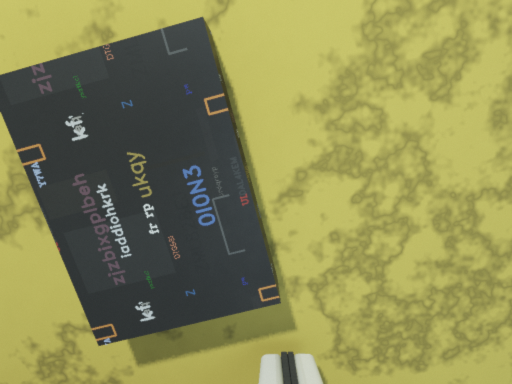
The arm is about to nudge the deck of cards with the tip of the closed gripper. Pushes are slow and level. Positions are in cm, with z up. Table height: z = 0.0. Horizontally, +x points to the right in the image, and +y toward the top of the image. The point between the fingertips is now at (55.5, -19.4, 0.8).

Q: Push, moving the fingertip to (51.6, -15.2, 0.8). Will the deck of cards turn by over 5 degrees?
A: Yes
